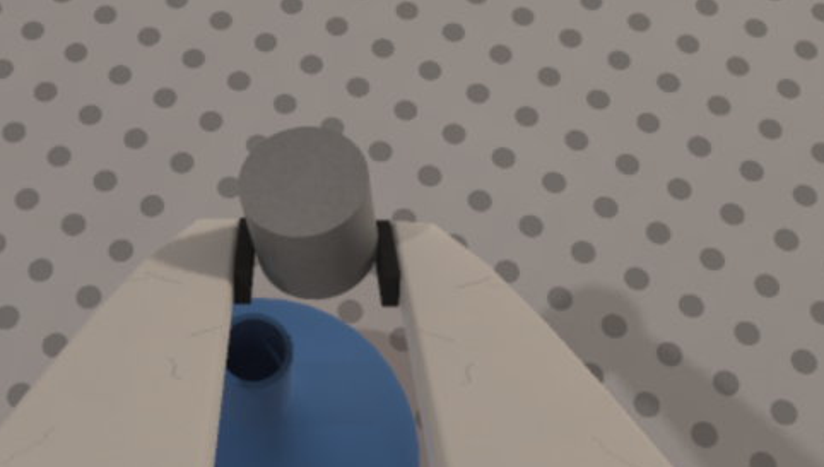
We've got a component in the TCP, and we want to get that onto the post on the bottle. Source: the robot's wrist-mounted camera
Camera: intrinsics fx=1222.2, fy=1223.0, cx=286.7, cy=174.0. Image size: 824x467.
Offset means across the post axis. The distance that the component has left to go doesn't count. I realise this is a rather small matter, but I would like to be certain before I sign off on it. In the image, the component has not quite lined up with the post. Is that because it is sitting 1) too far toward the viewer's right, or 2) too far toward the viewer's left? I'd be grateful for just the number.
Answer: 1
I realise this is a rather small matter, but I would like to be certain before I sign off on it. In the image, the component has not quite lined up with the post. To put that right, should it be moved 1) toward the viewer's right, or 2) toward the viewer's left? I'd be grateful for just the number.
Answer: 2
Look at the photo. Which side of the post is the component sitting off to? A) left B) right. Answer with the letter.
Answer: B
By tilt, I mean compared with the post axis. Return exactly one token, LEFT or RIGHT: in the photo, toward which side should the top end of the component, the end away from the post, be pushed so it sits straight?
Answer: RIGHT
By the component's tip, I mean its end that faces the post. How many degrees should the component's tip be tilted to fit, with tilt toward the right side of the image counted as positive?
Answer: -8°
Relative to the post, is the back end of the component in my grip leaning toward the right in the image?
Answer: No
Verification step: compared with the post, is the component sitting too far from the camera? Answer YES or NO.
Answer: YES
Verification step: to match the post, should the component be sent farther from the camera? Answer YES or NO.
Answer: NO
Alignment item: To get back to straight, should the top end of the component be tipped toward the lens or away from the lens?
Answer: The top end should be tipped 7° toward the lens.
